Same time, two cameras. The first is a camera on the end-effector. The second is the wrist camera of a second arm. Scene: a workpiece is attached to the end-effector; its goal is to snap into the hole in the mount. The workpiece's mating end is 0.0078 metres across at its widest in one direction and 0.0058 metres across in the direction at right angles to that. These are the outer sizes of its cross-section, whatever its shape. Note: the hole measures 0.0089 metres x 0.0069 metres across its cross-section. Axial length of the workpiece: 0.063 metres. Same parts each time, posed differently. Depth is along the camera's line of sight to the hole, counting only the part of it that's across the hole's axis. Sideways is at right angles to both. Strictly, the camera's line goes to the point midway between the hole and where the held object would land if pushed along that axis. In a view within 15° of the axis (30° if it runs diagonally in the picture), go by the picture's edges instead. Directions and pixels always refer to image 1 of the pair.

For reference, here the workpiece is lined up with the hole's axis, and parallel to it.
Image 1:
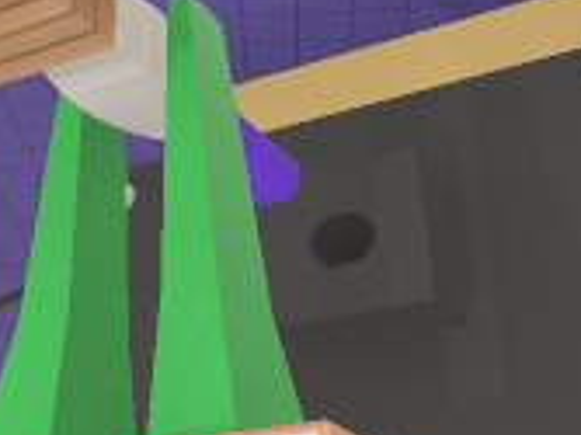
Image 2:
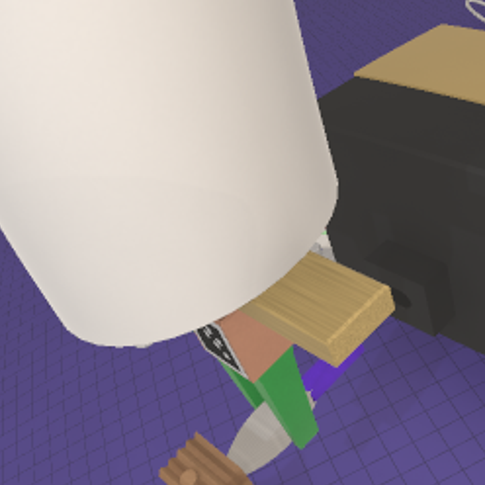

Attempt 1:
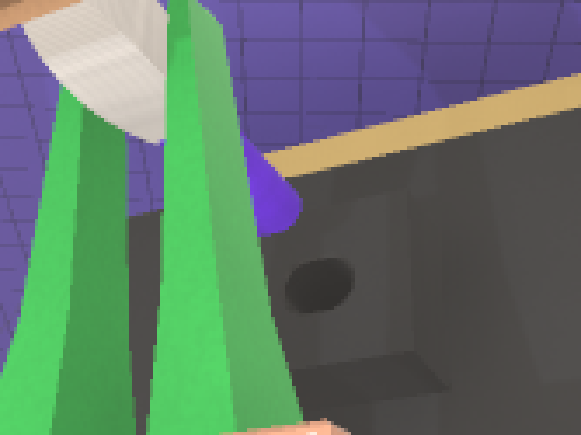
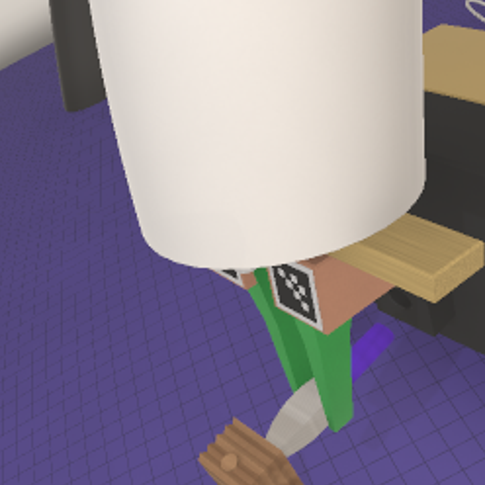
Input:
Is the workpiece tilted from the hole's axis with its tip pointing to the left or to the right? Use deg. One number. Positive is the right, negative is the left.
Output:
1
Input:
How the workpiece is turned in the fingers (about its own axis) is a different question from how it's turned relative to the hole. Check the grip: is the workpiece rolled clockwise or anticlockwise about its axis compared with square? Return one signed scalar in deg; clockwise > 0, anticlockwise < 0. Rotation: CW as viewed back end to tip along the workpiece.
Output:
0
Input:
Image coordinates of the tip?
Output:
[272, 213]
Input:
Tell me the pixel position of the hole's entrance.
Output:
[317, 283]
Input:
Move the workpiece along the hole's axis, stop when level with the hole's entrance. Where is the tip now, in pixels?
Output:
[308, 252]
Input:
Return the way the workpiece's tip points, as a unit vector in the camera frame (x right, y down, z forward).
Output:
[0.55, 0.58, 0.59]

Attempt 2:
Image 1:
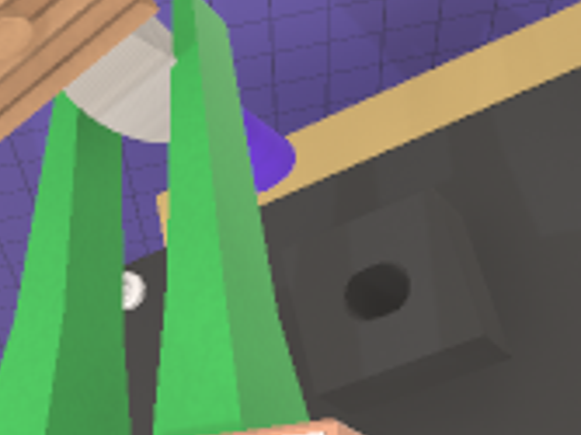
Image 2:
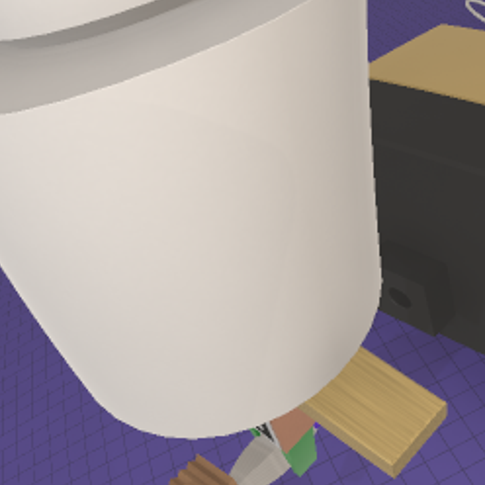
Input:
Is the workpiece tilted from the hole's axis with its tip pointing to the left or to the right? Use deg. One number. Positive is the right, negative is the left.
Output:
-1
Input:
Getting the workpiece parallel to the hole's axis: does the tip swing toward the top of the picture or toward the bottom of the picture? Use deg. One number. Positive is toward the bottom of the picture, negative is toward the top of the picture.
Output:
5
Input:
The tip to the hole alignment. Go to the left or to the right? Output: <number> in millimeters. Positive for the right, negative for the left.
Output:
3
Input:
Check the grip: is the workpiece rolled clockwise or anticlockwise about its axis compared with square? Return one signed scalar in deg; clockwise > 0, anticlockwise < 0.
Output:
-25
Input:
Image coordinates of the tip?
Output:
[268, 165]
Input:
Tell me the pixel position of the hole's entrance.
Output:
[375, 289]
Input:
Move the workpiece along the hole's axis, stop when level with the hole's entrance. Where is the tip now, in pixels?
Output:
[349, 231]
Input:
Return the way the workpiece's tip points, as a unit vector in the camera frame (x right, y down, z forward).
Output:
[0.53, 0.38, 0.76]

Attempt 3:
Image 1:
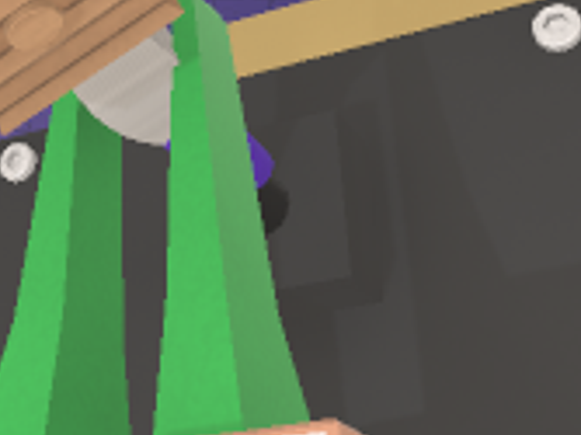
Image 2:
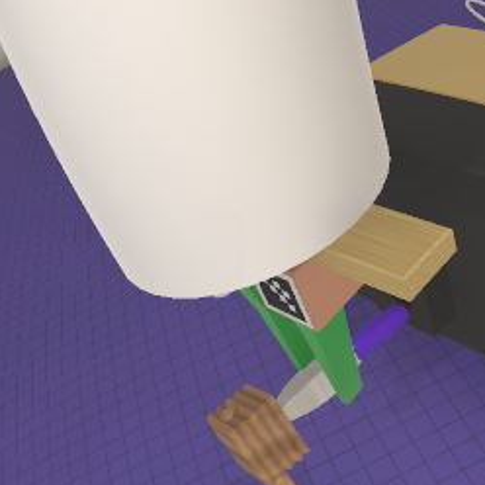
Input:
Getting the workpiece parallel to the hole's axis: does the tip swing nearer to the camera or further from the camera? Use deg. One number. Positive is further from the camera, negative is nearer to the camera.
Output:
-5
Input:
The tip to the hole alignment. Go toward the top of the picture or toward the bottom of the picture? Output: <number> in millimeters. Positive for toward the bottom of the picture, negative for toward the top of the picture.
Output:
3
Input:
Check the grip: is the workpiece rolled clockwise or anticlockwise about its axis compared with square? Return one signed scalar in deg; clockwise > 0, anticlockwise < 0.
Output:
-23
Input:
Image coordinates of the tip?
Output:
[244, 172]
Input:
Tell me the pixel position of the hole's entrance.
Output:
[252, 208]
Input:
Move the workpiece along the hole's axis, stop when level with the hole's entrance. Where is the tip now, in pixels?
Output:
[247, 175]
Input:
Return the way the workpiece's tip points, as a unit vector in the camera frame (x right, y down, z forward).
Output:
[0.44, 0.41, 0.79]

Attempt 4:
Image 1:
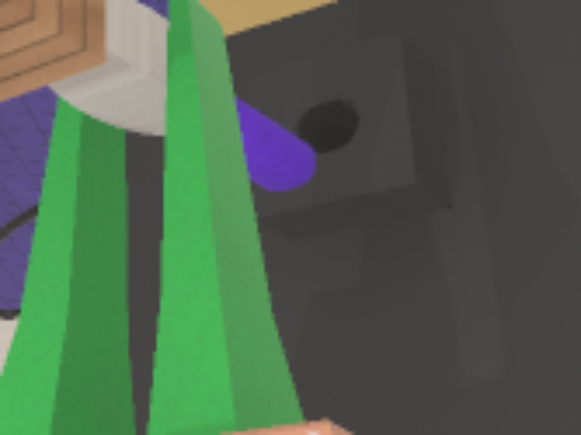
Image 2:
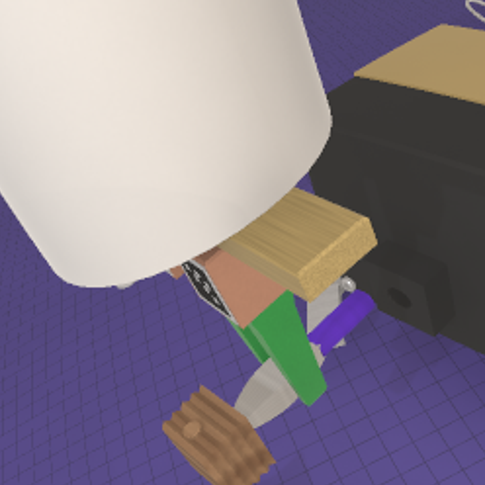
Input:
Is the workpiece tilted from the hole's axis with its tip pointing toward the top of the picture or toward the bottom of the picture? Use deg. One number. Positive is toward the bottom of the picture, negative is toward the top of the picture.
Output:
0
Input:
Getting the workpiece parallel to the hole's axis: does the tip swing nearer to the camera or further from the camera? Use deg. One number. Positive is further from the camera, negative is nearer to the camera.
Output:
0
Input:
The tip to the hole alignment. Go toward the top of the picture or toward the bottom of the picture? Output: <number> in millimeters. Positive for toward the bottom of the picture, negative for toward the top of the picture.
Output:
-7
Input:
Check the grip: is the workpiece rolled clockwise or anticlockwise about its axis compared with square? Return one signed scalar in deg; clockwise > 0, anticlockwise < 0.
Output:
0
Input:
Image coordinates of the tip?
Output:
[288, 167]
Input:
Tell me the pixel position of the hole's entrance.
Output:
[325, 125]
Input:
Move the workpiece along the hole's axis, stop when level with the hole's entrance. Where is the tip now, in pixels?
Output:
[333, 196]
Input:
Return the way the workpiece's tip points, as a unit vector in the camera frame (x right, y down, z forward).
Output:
[0.60, 0.39, 0.70]
